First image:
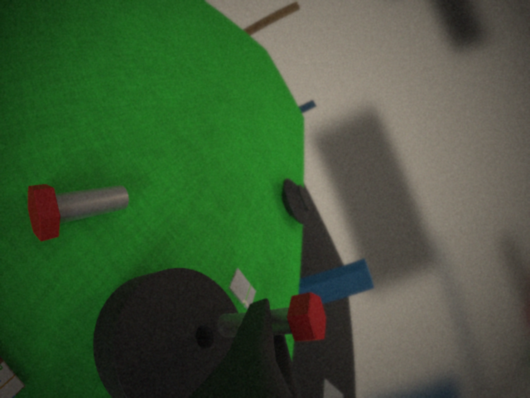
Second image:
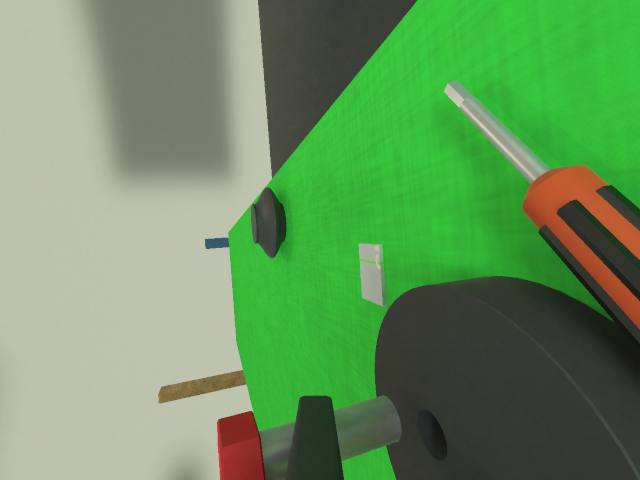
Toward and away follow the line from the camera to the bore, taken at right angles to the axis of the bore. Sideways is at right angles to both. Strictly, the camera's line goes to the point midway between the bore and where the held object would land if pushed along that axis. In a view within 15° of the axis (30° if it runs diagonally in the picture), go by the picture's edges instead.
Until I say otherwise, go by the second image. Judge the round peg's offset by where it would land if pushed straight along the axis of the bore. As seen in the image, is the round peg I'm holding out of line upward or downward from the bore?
upward
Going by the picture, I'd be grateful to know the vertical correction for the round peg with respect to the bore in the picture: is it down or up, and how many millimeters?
Down, 7.3 mm
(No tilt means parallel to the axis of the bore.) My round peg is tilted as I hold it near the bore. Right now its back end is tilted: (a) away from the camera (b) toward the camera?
b
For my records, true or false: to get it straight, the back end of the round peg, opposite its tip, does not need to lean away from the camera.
False
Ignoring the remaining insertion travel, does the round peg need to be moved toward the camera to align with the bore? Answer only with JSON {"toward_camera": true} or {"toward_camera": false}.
{"toward_camera": true}
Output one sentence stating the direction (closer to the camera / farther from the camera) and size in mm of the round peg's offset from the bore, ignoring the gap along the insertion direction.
The round peg is 5.9 mm farther from the camera.
